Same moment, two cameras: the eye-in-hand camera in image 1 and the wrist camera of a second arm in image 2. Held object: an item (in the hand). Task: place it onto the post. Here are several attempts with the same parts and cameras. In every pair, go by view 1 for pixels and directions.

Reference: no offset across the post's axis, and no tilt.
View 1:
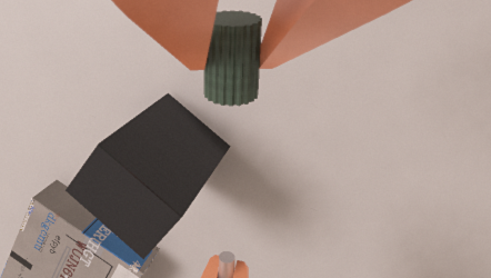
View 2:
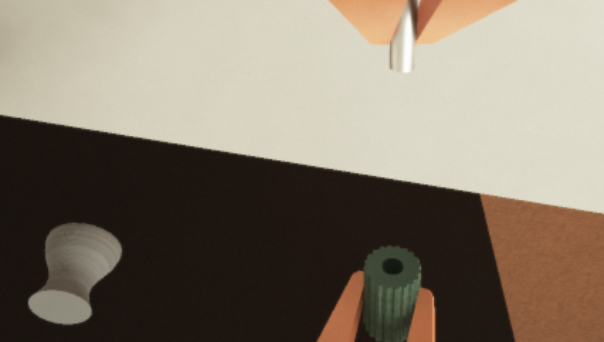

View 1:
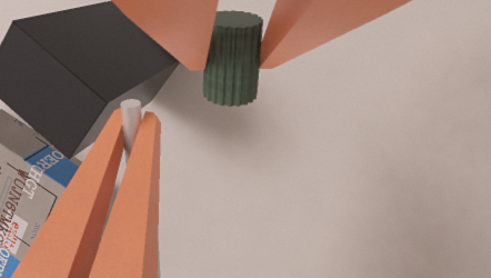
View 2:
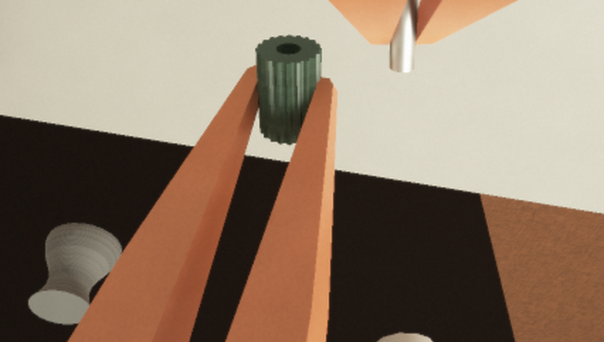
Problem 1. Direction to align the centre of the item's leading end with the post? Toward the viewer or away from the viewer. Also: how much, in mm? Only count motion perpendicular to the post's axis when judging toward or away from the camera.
Toward, 2 mm

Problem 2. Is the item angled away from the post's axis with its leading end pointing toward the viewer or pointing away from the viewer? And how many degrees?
Away, 1.3°

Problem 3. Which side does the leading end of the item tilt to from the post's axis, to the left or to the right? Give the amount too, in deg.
Left, 1.4°

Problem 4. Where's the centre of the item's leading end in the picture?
[229, 94]

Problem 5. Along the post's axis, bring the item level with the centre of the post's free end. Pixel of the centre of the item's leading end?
[229, 98]

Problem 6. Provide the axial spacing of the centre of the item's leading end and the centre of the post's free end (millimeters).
1 mm

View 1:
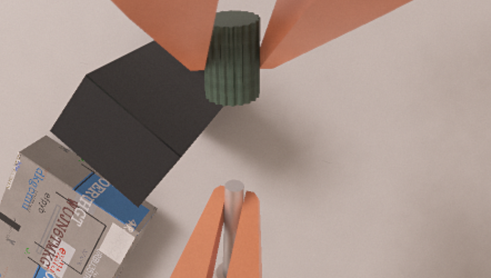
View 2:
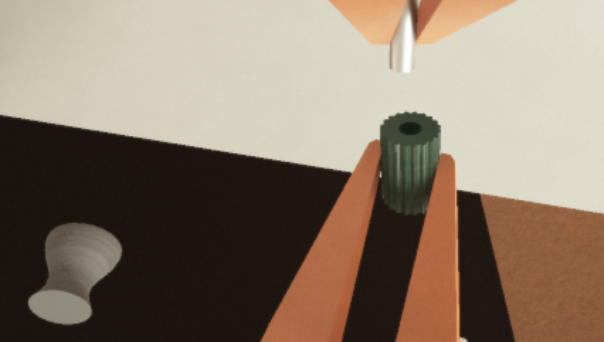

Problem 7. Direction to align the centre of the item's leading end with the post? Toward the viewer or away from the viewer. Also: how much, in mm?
Toward, 12 mm

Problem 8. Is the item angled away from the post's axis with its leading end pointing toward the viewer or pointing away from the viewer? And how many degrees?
Toward, 1.1°

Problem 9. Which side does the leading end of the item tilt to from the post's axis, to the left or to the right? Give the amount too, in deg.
Right, 2.9°

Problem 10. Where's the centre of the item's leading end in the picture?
[232, 94]

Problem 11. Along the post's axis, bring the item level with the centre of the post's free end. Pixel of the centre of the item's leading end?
[230, 162]

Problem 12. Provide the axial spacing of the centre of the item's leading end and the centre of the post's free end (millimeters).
25 mm
